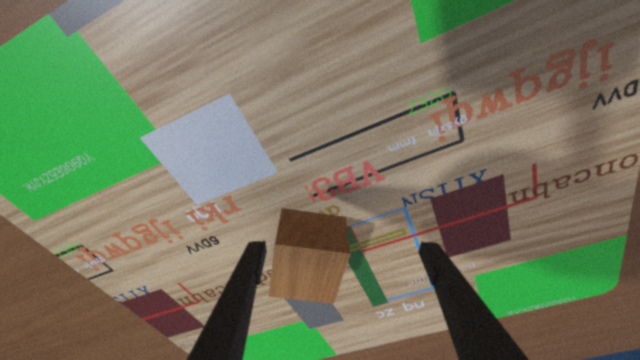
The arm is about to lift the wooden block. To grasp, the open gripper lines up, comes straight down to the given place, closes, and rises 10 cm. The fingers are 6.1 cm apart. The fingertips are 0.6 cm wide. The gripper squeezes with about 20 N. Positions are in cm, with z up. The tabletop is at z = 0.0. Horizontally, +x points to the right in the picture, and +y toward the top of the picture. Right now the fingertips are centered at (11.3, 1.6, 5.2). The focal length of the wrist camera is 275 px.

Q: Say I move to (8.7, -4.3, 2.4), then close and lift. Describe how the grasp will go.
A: It's held firmly, and lifts cleanly.

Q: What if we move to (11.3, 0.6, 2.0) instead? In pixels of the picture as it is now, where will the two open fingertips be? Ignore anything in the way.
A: (278, 214) and (396, 215)

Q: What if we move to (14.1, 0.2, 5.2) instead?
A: (336, 269) and (479, 270)
